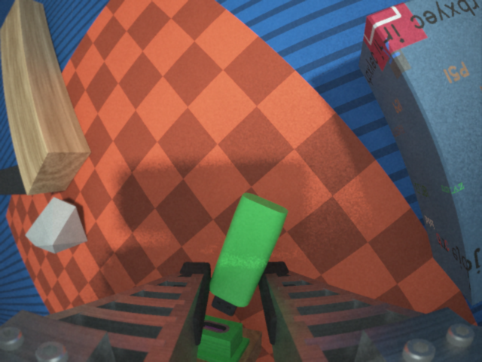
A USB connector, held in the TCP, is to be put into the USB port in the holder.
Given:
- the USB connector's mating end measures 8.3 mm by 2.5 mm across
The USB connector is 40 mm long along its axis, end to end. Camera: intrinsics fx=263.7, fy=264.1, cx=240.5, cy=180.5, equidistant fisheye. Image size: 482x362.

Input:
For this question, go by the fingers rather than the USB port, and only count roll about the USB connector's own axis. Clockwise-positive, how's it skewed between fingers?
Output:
+22°

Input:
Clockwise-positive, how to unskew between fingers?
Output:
-22°

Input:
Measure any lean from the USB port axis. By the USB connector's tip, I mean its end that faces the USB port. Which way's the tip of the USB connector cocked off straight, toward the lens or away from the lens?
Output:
Away

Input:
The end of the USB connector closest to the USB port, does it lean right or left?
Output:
It leans left.

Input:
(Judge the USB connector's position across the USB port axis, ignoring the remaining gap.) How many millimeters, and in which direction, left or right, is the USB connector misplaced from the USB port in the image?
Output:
3.1 mm, right

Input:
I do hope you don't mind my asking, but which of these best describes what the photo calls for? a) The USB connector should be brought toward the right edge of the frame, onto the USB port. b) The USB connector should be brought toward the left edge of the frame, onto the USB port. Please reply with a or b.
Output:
b
